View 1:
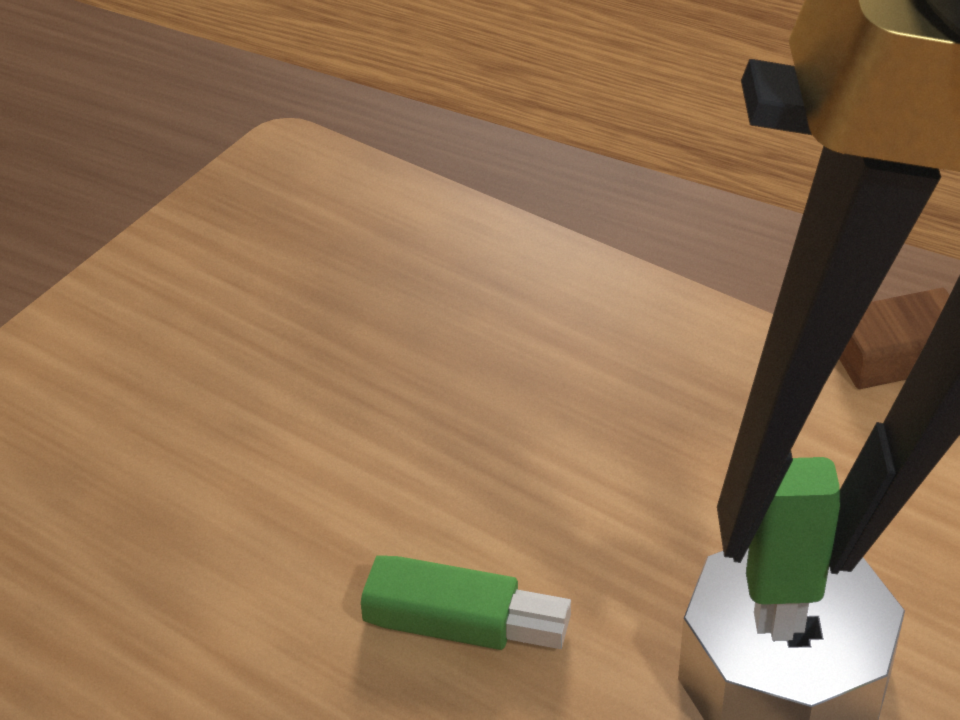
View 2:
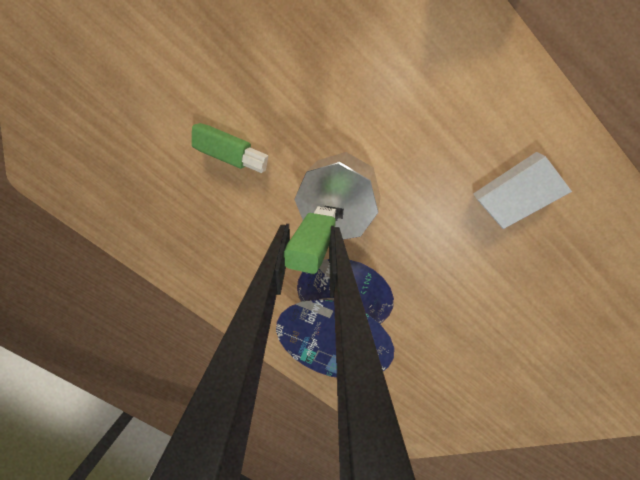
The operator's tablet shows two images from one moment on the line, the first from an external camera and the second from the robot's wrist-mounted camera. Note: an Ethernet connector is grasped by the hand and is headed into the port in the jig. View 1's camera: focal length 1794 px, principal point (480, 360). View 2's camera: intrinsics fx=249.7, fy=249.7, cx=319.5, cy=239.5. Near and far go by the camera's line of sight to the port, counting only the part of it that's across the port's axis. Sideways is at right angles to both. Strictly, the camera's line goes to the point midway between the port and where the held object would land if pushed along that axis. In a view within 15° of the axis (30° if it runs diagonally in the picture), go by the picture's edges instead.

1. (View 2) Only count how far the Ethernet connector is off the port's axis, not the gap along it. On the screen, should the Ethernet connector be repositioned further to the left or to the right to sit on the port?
It should be repositioned further to the right.

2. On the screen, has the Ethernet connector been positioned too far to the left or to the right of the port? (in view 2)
It has been positioned too far to the left.
